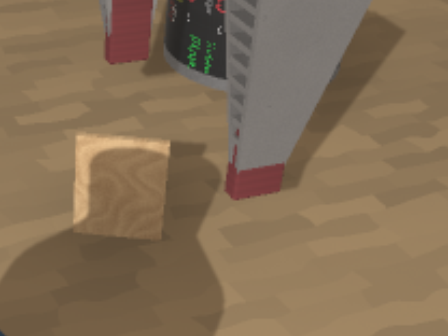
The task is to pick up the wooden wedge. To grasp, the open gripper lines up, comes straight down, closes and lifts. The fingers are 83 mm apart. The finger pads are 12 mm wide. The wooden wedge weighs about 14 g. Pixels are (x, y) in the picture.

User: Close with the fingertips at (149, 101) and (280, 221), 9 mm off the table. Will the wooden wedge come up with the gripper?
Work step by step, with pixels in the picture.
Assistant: Way in: clear.
Between the pads: nothing. They close 6 mm to the side of it.
Answer: No.
